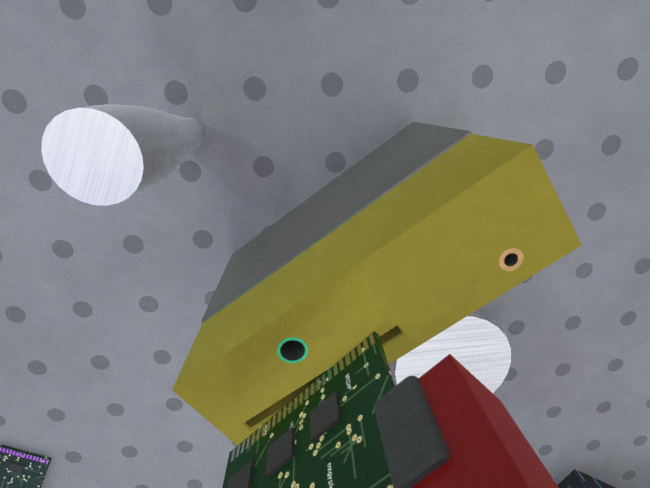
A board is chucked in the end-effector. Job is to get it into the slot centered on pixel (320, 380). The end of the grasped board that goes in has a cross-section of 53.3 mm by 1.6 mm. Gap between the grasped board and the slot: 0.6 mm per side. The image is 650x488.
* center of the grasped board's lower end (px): x=299, y=396
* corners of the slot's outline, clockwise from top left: x=244, y=423, x=397, y=326, x=402, y=333, x=250, y=429
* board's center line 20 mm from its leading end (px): x=299, y=470
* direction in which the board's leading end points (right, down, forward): [-0.06, -0.36, 0.93]
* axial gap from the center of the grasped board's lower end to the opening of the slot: 10.1 mm
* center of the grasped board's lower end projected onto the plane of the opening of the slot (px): x=300, y=369

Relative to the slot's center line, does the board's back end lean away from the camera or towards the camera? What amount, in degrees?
away, 0.9°

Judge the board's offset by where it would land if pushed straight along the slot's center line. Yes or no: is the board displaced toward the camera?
Yes

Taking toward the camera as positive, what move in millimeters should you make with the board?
-4.1 mm

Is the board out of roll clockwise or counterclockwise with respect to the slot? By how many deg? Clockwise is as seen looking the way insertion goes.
counterclockwise, 8.8°

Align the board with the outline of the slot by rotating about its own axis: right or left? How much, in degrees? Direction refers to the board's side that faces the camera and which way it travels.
right, 8.8°
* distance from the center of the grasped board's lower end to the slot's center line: 7.1 mm
